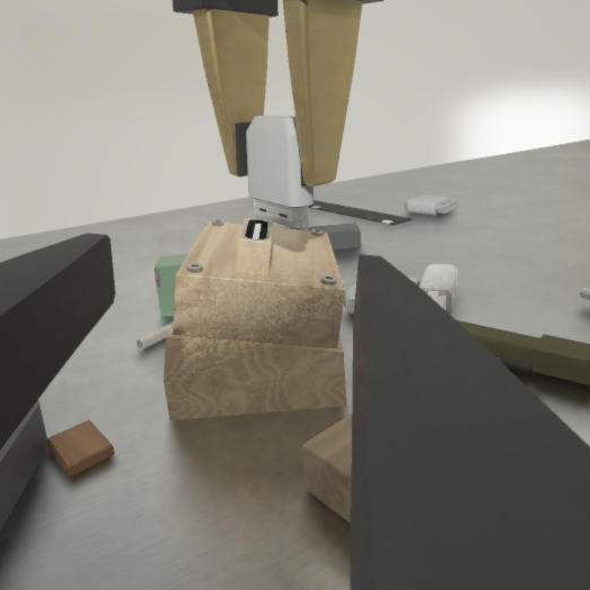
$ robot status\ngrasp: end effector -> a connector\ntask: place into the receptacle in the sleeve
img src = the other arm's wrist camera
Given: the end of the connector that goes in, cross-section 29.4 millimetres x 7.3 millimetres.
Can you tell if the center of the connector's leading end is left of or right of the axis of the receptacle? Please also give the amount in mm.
Right, 8.7 mm
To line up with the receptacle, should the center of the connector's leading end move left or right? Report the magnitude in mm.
Left, 8.7 mm
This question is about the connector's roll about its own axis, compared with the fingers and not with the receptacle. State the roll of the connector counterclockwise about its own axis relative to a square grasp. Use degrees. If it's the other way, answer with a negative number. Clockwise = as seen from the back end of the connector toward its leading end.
-9
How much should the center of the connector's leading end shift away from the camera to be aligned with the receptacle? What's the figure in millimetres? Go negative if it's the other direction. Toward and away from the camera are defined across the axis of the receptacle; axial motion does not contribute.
-2.5
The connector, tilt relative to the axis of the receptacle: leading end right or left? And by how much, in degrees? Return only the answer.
Right, 7 degrees
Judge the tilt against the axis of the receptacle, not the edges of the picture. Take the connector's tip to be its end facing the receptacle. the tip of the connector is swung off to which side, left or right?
right
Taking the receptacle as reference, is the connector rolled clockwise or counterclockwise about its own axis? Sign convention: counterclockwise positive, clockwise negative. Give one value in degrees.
38
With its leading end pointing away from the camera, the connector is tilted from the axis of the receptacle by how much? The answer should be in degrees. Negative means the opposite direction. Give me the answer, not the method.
1
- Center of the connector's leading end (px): (280, 220)
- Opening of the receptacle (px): (257, 229)
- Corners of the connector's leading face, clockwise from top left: (251, 215), (266, 212), (312, 225), (297, 229)
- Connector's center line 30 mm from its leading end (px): (278, 143)
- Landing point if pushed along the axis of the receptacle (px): (279, 229)
